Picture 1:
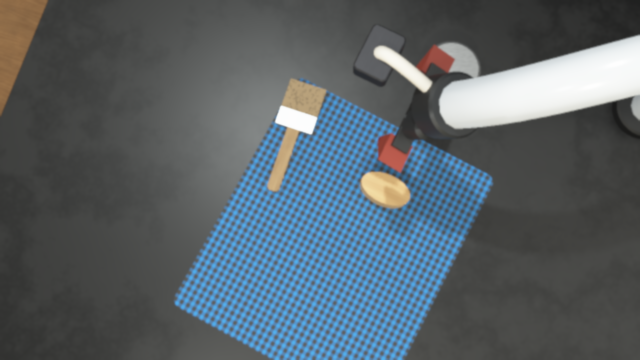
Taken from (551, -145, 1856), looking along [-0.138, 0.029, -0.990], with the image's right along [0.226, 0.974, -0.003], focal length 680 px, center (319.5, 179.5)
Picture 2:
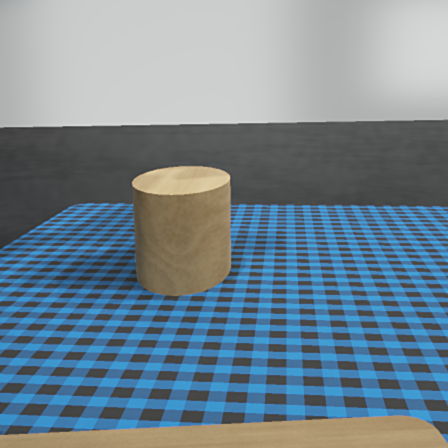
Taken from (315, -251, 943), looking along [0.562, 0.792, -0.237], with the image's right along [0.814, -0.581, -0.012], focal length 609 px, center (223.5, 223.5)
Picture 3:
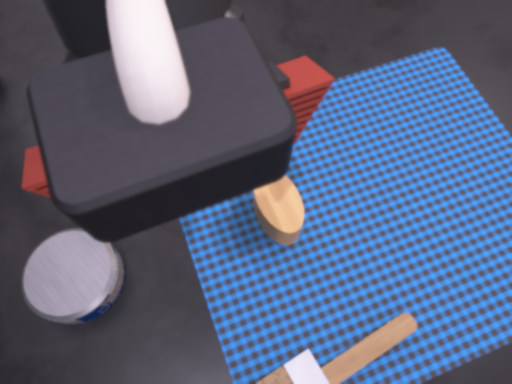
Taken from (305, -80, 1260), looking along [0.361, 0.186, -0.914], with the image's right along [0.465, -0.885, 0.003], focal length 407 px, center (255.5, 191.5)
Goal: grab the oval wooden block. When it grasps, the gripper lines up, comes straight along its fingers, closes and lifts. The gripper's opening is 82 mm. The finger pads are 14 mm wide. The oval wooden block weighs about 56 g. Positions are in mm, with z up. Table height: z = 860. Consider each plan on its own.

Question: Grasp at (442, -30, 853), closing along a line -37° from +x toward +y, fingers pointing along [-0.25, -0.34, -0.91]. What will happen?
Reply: A finger hits the table on the way in.

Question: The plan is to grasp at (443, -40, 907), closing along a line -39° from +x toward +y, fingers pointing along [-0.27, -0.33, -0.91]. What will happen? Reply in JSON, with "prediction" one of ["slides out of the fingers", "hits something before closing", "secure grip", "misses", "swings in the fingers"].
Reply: {"prediction": "misses"}

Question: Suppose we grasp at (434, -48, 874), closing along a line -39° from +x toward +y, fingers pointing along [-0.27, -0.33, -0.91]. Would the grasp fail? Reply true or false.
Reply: false

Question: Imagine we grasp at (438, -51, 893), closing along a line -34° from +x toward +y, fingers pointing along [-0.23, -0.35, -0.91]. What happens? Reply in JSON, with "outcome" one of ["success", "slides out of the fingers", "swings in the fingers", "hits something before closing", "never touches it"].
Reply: {"outcome": "success"}

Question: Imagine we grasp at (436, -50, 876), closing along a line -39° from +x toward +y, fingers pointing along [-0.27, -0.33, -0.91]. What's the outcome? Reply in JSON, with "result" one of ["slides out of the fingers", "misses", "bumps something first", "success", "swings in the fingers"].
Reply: {"result": "success"}

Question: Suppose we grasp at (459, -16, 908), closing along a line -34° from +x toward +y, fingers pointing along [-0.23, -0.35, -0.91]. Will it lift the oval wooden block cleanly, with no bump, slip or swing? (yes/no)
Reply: no

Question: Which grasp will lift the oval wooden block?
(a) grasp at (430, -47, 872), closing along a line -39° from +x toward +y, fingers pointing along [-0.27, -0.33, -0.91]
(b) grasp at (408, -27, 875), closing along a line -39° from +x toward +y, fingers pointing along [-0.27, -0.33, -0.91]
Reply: (a)
